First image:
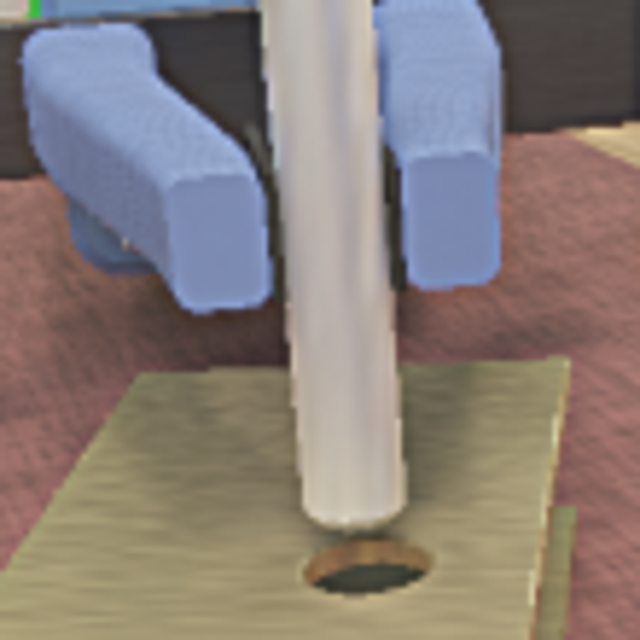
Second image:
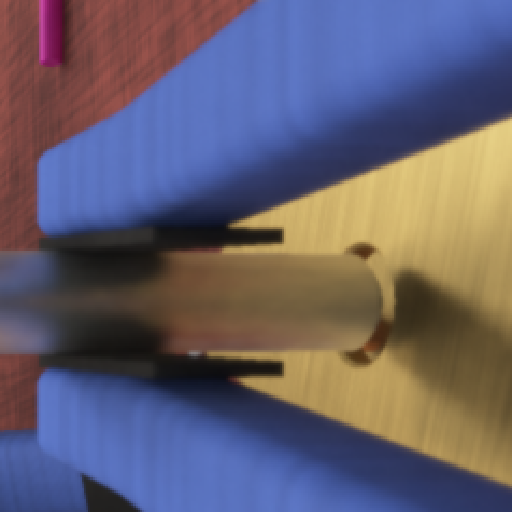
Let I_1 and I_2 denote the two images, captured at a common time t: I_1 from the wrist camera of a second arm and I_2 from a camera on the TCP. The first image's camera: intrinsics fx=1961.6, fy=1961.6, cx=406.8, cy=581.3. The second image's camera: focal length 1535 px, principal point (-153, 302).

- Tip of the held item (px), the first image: (355, 517)
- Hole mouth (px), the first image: (367, 563)
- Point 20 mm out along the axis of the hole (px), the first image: (345, 350)
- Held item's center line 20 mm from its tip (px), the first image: (339, 301)
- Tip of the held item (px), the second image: (362, 302)
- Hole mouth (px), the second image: (359, 305)
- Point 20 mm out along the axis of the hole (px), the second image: (168, 299)
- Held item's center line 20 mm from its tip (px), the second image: (170, 302)
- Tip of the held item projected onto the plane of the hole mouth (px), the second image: (385, 303)
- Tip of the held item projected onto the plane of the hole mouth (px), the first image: (358, 542)

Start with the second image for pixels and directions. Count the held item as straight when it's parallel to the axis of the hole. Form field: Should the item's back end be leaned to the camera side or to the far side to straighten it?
The back end should be leaned 4° to the far side.

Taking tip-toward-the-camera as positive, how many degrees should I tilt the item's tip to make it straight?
4 degrees

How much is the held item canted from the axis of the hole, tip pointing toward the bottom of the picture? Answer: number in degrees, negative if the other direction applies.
-2

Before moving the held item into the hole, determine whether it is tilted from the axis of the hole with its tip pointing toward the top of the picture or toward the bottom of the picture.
Up

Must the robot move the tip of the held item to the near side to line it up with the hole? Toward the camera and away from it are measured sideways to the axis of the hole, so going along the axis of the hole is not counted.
No

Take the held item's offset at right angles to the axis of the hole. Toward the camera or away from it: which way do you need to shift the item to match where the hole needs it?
Away
